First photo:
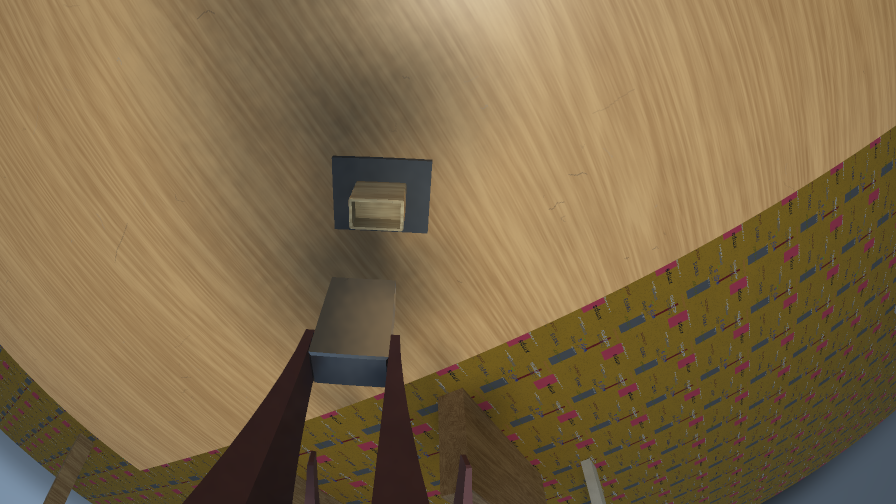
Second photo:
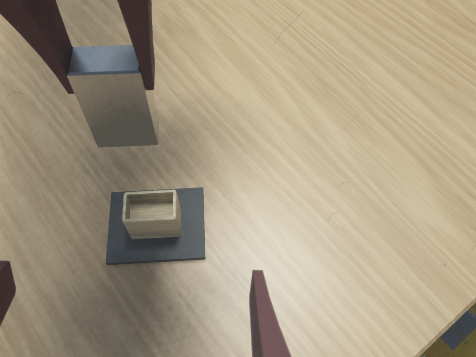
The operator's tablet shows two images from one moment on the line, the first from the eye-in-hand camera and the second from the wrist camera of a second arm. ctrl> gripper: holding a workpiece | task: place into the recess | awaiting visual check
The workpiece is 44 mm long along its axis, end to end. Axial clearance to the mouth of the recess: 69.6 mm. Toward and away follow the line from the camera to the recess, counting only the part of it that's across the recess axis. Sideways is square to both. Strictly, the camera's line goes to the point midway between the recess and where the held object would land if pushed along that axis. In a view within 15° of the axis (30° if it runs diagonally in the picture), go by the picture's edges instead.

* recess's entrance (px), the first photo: (376,215)
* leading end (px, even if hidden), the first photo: (364,292)
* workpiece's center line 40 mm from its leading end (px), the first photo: (350,362)
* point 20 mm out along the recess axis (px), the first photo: (371,232)
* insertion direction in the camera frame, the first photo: [-0.03, -0.52, 0.85]
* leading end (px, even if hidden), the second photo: (129,134)
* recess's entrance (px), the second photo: (149,205)
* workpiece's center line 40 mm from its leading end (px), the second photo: (108,67)
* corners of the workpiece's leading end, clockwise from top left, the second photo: (103,123), (157,121), (156,144), (100,147)
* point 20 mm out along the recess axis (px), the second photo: (143,188)
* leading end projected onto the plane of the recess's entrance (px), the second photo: (154,204)
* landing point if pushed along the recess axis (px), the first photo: (381,215)
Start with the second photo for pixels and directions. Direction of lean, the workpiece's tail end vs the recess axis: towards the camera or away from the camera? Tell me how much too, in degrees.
away, 1°
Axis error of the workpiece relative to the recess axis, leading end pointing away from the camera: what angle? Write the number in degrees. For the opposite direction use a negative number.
-1
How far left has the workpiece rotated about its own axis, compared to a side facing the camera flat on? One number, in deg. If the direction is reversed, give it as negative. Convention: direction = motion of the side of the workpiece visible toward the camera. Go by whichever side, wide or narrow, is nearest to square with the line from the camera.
+18
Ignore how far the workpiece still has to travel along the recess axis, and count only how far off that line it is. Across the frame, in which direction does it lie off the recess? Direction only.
right
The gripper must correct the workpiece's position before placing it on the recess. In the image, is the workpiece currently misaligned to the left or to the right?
To the right
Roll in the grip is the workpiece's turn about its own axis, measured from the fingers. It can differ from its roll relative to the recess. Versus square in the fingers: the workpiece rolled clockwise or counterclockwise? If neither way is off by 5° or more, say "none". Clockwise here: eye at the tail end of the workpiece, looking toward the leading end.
none
